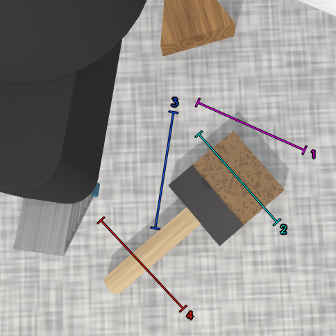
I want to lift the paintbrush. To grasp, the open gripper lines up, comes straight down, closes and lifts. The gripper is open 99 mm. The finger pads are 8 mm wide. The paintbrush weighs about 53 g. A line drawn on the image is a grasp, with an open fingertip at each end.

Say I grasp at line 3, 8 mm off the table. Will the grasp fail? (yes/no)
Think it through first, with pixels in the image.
Open fingertips: [155, 228] and [173, 112]
Way in: a finger hits the paintbrush at [159, 237].
Answer: yes
